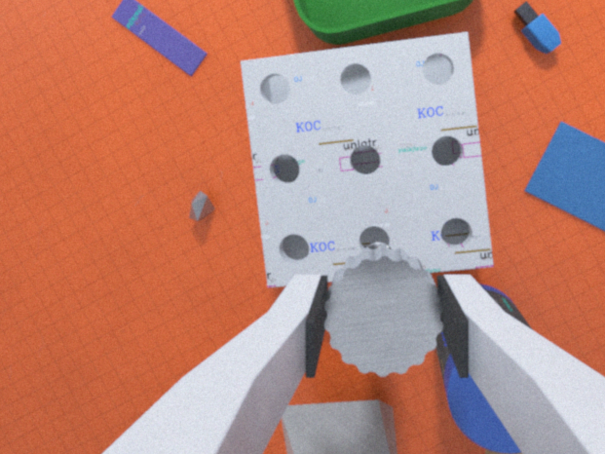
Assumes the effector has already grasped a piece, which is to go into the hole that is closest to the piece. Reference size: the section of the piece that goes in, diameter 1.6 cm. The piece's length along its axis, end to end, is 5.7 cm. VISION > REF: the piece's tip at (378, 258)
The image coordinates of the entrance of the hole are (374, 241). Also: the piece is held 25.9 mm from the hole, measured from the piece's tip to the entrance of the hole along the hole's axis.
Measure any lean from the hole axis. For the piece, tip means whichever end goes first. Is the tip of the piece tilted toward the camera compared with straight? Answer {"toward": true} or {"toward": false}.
{"toward": false}
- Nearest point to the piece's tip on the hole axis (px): (372, 258)
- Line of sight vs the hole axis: 17°
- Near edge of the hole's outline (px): (375, 226)
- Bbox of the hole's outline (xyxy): [358, 226, 389, 256]
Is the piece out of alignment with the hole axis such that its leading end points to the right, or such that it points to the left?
Left
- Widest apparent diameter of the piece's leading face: 31 px
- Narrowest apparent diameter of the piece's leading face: 30 px
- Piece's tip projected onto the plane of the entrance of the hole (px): (380, 241)
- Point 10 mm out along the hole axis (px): (373, 247)
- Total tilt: 3°
